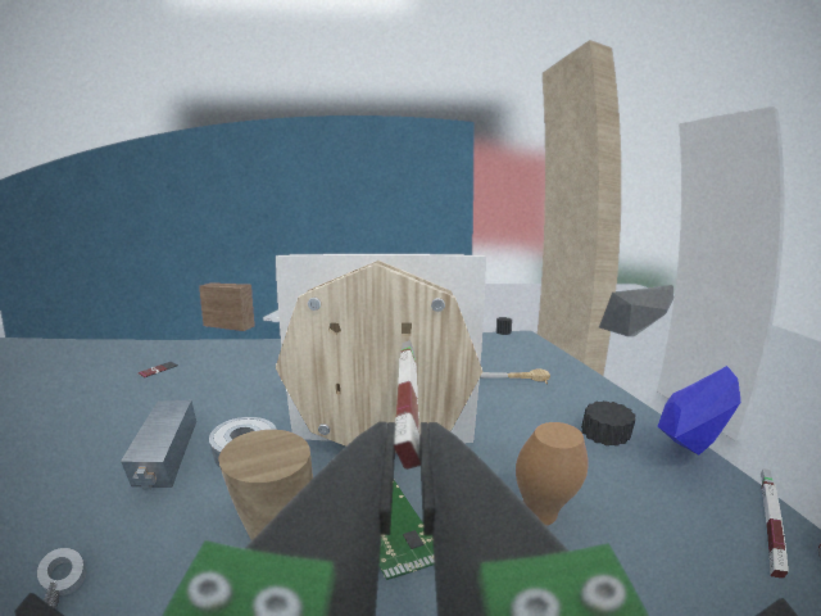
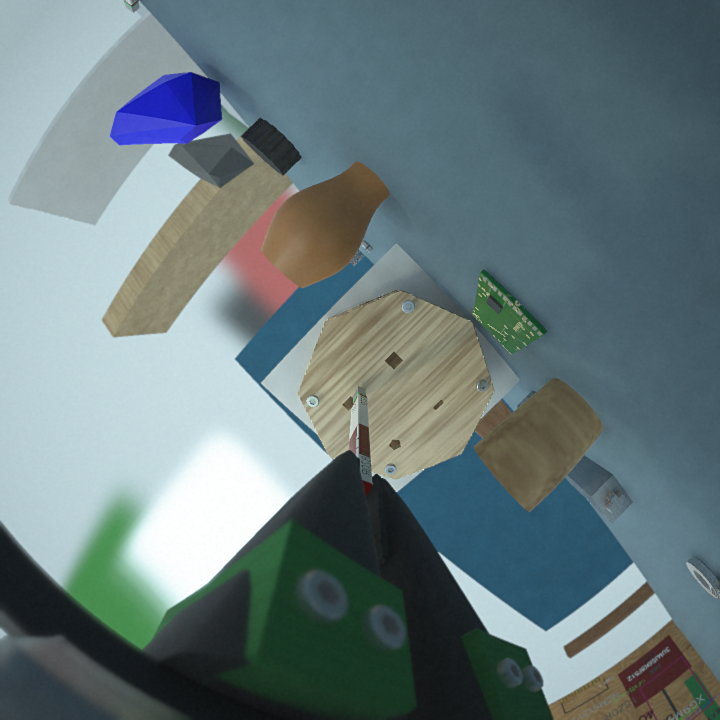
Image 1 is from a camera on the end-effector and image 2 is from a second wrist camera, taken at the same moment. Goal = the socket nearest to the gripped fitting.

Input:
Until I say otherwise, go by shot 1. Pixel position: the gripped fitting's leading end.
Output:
[408, 347]
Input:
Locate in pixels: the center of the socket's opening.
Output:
[406, 329]
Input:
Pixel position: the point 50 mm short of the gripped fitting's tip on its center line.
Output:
[408, 395]
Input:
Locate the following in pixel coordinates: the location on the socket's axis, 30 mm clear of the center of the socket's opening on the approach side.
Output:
[405, 351]
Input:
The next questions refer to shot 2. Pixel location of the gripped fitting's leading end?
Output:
[359, 392]
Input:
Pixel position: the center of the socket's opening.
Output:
[349, 403]
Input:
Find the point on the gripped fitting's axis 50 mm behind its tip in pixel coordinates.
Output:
[359, 436]
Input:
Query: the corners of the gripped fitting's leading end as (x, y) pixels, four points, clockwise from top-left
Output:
[358, 385], [365, 388], [360, 398], [353, 395]
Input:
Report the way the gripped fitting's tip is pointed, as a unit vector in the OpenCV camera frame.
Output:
[0.00, -0.21, 0.98]
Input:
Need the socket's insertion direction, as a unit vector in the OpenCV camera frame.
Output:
[-0.01, -0.21, 0.98]
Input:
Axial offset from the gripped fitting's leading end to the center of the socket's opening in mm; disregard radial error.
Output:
1.4 mm
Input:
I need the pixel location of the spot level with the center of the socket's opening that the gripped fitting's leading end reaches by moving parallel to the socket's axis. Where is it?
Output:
[359, 391]
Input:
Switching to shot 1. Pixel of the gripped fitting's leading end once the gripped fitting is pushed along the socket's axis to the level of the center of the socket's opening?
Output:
[408, 346]
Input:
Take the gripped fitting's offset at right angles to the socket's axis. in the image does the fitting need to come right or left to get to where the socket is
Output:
left
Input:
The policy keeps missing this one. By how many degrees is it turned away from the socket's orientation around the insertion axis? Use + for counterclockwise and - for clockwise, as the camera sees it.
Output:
20°
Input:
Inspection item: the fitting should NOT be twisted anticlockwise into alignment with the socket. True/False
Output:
True
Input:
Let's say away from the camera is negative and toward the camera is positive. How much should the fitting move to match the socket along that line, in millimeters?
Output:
+7.9 mm
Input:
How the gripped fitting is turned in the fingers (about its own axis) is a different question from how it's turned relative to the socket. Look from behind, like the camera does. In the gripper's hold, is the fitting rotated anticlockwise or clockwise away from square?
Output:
It's rotated anticlockwise by 20 degrees.
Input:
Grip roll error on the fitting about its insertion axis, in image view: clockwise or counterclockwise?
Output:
counterclockwise
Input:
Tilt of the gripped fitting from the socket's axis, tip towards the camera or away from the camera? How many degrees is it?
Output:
0°
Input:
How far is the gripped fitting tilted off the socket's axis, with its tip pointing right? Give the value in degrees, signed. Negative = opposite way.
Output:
0
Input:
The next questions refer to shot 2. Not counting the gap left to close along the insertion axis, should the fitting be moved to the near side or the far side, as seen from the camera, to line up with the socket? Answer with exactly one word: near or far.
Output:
far
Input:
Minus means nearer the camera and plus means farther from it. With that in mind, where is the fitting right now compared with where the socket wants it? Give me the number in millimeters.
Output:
-6.4 mm
